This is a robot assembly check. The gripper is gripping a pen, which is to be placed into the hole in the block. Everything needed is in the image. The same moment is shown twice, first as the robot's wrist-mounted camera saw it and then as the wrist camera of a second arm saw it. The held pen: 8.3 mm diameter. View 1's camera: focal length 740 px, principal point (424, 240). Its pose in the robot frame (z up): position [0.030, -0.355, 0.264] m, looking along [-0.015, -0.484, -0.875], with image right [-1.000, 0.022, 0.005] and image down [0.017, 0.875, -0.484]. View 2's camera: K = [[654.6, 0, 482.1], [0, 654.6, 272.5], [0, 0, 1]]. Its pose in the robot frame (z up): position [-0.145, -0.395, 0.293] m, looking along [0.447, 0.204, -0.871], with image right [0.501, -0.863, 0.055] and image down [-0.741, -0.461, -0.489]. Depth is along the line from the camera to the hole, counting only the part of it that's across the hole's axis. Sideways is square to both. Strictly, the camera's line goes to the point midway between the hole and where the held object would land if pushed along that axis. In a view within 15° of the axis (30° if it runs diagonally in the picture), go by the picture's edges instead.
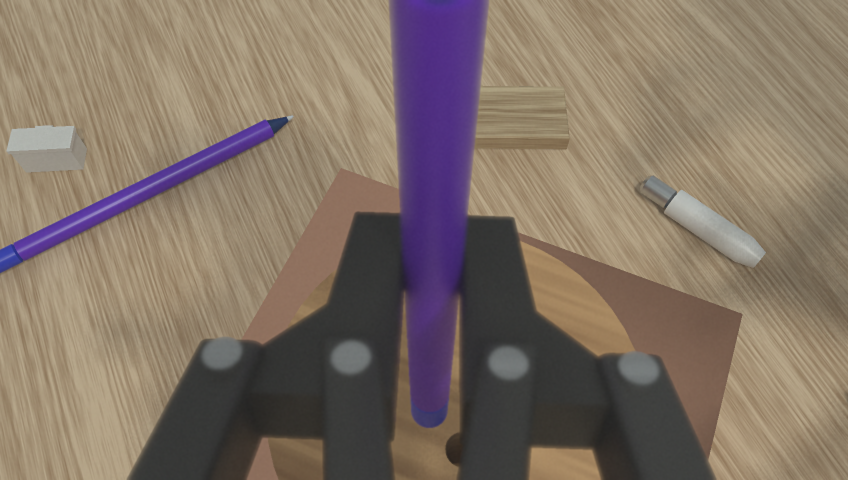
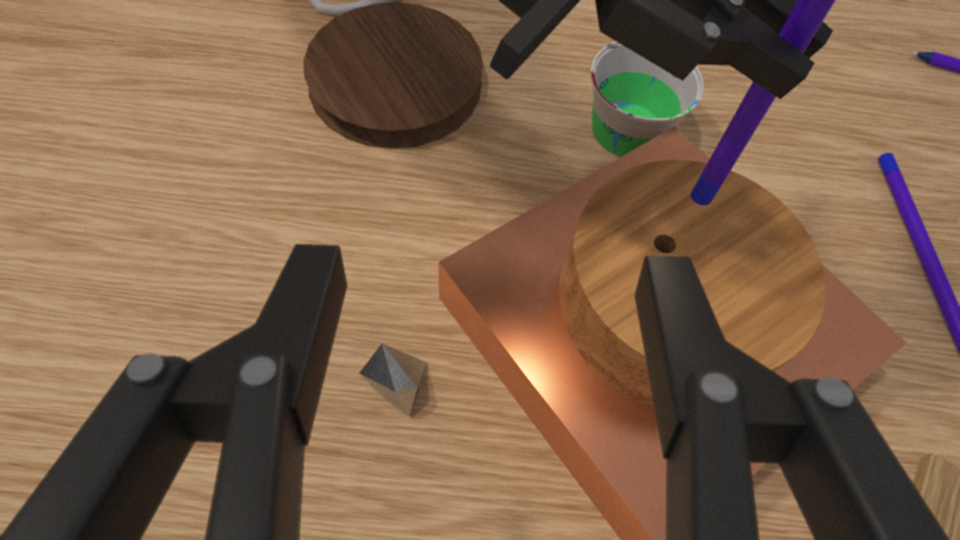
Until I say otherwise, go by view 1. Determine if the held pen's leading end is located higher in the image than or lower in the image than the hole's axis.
Higher
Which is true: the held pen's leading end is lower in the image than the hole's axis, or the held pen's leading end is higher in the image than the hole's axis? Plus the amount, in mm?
3.1 mm higher
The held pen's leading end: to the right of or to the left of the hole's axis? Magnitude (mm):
8.8 mm left
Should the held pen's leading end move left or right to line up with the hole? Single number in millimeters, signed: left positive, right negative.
-8.8
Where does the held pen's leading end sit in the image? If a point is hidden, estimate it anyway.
(429, 411)
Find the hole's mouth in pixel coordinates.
(462, 449)
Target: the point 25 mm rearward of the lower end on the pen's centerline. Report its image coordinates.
(430, 375)
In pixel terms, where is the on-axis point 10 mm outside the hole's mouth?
(464, 439)
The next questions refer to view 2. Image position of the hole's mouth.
(664, 243)
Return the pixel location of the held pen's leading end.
(700, 198)
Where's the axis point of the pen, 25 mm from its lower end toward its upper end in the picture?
(726, 154)
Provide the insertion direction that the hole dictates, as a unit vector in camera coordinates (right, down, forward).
[-0.06, 0.49, 0.87]
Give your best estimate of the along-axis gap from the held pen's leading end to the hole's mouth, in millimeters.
23.6
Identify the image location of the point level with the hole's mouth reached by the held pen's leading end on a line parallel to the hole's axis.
(680, 232)
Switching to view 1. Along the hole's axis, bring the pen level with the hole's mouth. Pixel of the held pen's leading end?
(428, 437)
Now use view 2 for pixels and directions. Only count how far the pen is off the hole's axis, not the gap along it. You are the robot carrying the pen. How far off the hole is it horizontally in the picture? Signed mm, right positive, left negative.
+3.0 mm
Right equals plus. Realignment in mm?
-3.0 mm
